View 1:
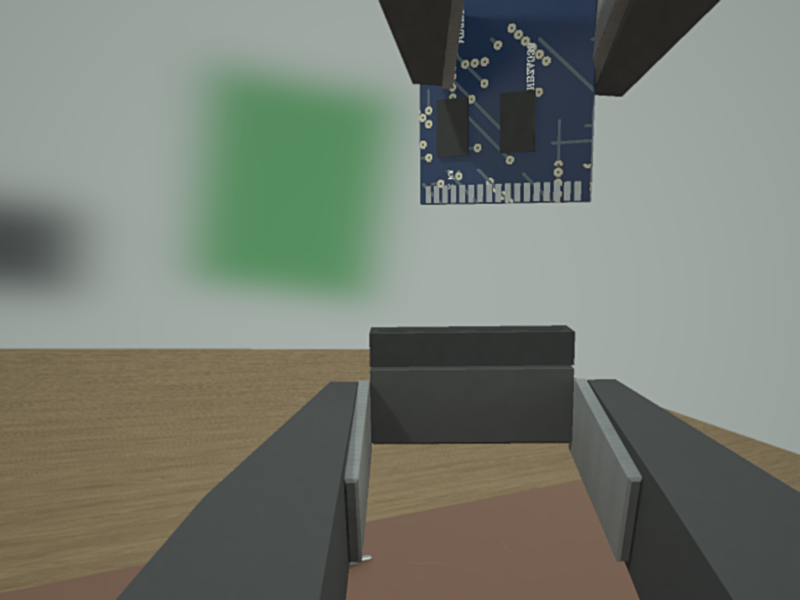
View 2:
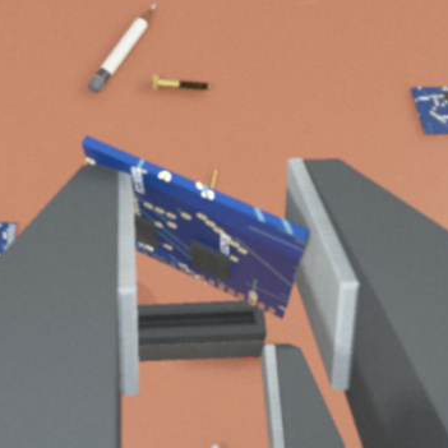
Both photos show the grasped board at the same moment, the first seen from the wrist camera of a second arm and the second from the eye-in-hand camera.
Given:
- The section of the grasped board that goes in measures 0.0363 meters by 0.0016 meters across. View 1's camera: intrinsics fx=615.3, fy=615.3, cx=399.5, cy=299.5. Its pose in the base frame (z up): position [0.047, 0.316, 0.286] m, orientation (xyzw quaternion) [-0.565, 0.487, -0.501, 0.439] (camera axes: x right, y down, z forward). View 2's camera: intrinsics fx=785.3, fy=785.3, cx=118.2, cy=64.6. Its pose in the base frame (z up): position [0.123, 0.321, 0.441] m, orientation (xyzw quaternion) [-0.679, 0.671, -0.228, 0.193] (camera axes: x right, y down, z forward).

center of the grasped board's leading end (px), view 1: [500, 203]
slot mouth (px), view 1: [470, 329]
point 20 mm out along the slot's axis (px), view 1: [470, 233]
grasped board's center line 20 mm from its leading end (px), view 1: [501, 103]
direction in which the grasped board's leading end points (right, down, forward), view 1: [0.01, 0.99, 0.14]
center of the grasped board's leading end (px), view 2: [194, 274]
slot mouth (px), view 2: [168, 319]
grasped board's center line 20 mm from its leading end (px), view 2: [192, 237]
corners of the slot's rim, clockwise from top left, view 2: [84, 317], [253, 309], [255, 322], [84, 330]
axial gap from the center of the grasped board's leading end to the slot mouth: 25.9 mm
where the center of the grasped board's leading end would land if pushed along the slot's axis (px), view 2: [196, 310]
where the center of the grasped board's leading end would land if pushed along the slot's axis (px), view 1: [499, 327]
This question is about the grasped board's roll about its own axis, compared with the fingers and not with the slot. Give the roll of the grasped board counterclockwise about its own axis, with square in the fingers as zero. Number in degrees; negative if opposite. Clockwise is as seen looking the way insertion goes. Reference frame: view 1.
-28.5
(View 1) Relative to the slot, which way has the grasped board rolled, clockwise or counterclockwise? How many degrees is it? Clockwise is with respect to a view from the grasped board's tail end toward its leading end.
28.5 deg clockwise
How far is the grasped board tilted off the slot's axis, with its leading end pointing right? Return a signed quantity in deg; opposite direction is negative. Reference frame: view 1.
0.0
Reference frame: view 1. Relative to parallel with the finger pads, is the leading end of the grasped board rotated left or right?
right
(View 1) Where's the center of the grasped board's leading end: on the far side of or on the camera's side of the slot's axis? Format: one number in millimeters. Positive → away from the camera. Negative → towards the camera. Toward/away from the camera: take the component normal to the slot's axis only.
2.5
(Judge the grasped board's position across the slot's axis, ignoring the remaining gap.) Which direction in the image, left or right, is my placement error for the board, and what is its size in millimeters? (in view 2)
Right, 6.2 mm
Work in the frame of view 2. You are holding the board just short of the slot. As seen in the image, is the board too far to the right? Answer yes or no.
Yes
